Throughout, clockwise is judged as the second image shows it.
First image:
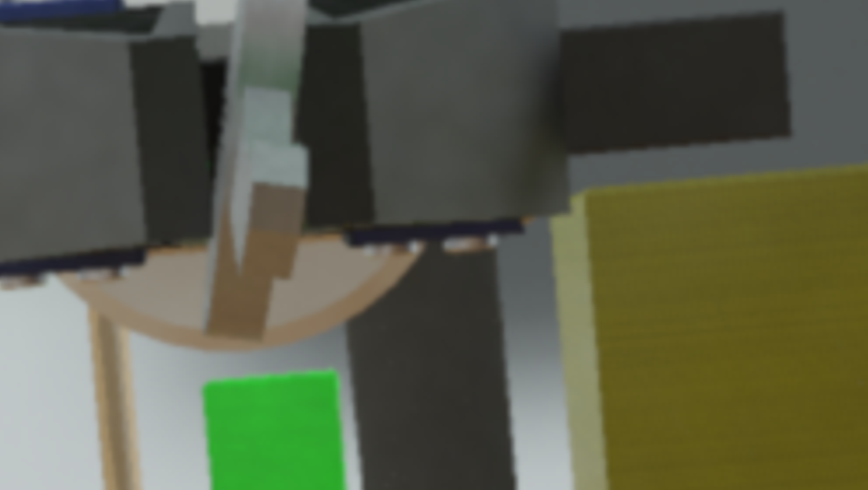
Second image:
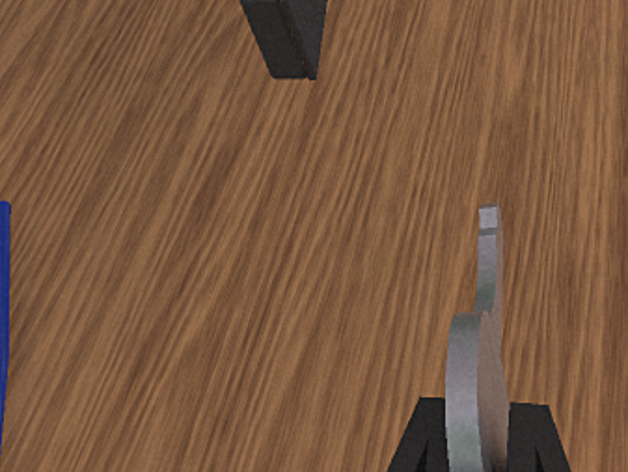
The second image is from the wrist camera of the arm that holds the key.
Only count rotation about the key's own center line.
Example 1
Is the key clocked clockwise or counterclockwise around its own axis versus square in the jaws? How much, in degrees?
Counterclockwise, 12°
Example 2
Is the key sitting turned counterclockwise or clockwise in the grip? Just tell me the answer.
Counterclockwise
